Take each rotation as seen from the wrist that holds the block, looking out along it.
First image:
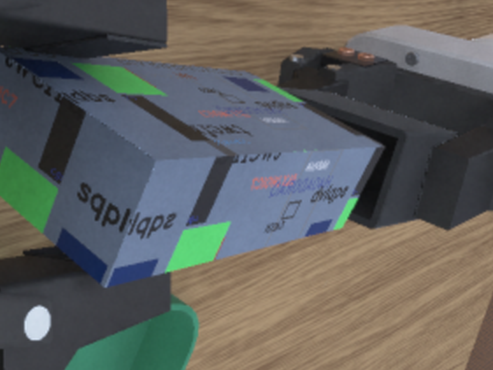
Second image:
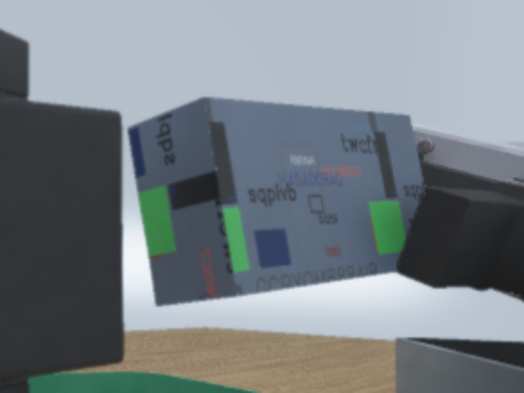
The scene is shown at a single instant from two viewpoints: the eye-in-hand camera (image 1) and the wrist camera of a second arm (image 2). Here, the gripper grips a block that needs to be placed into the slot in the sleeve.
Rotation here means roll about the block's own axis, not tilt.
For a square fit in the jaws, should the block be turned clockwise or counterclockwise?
counterclockwise

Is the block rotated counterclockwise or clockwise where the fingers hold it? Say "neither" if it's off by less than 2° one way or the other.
clockwise

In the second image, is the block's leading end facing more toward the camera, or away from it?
toward
